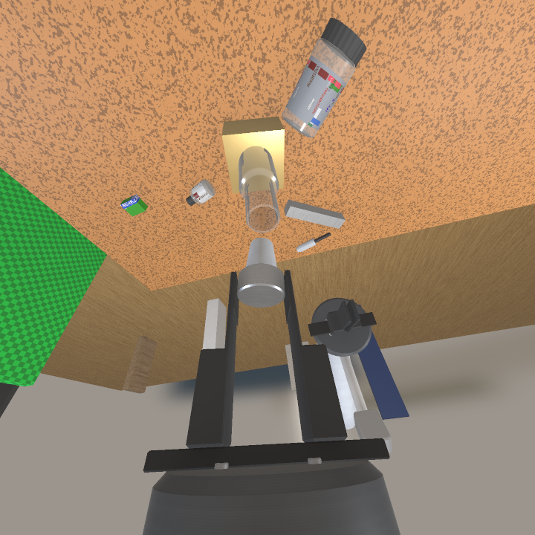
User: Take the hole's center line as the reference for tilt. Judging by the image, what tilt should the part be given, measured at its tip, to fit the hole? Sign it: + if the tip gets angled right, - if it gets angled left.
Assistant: -5°
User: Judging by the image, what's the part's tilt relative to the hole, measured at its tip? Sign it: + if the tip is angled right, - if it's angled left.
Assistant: 5°
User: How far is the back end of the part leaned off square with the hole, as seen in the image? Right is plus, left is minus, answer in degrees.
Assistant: -5°
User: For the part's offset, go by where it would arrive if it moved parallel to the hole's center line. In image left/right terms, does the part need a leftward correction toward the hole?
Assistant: No
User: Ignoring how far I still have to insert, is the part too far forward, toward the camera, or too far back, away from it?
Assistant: It's too far back.
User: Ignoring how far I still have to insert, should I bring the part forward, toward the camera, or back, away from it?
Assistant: I should bring it forward.
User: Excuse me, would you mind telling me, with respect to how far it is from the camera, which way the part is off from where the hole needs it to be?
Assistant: Too far from the camera
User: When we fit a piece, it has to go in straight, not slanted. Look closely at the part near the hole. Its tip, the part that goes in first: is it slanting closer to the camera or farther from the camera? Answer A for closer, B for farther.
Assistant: A
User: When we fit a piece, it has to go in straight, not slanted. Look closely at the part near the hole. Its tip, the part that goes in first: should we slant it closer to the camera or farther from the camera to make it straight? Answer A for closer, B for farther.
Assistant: B
